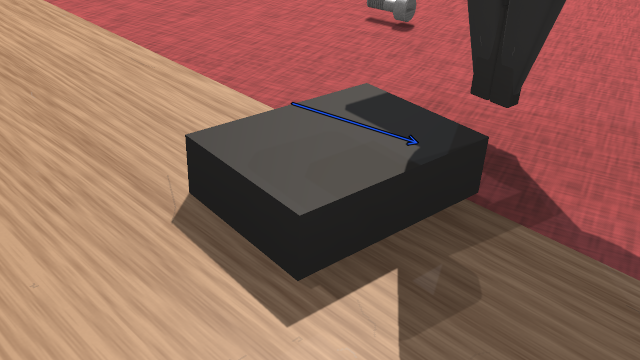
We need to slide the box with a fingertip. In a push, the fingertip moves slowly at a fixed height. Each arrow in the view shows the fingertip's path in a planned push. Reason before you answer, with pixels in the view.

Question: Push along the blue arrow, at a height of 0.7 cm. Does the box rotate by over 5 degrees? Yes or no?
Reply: Center of mass: (338, 164)
Path: (292, 103) to (416, 142)
Looking along the push, its line passes 3.5 cm left of the center of mass.
Pushing on the left turns it clockwise.
Answer: Yes
